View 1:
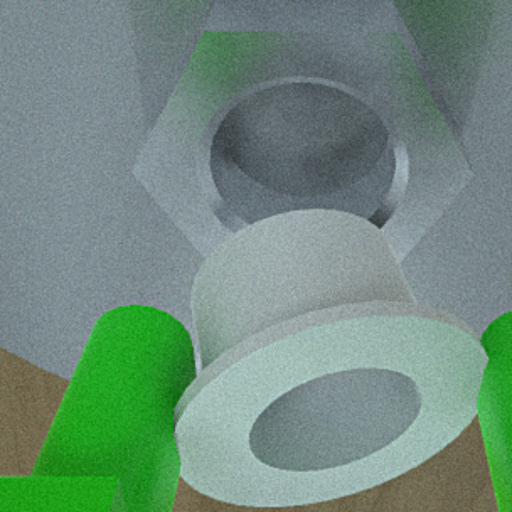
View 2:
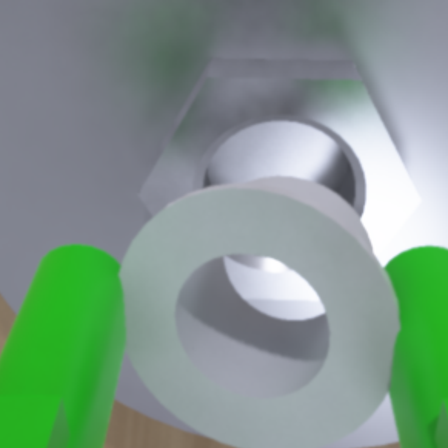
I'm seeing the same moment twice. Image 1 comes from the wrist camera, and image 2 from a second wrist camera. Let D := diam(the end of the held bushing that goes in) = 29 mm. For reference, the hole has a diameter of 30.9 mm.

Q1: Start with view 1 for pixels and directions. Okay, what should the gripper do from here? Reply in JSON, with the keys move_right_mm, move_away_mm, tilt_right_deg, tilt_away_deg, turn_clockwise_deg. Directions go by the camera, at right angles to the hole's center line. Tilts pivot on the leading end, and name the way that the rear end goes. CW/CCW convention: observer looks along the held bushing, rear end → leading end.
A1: {"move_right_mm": 0.1, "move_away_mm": -1.8, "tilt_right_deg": -15, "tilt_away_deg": -7, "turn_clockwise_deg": 0}
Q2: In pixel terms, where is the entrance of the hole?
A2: [302, 173]
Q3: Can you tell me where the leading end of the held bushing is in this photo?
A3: [295, 286]
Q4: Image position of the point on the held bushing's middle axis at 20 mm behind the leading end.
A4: [332, 407]
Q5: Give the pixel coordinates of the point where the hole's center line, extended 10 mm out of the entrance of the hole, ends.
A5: [300, 208]
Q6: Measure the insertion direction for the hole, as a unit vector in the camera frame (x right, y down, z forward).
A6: [0.01, -0.61, 0.79]
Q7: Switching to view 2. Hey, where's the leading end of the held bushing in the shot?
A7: [286, 260]
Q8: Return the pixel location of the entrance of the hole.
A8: [279, 197]
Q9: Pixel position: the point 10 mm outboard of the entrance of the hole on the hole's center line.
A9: [280, 222]
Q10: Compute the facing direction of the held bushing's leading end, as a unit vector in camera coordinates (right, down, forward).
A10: [0.27, -0.30, 0.91]
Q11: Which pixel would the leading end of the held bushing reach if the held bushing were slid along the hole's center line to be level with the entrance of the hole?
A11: [280, 189]
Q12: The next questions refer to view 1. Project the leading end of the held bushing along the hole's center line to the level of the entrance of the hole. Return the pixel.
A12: [301, 182]
